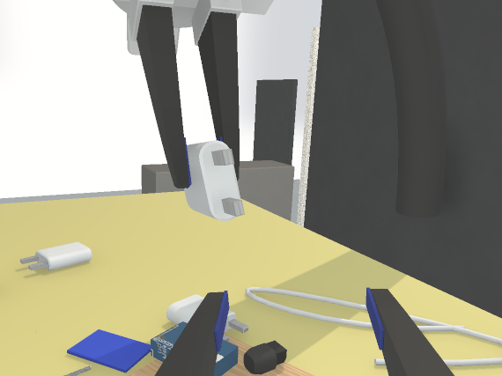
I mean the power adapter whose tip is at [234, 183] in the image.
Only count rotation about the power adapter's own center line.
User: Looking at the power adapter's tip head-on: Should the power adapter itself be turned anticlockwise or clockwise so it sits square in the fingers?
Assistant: clockwise

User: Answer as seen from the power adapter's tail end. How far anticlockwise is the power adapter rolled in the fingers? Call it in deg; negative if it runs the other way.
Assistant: -9.7

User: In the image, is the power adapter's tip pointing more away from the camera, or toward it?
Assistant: toward

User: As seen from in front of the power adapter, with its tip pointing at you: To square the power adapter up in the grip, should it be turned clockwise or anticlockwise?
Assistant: clockwise
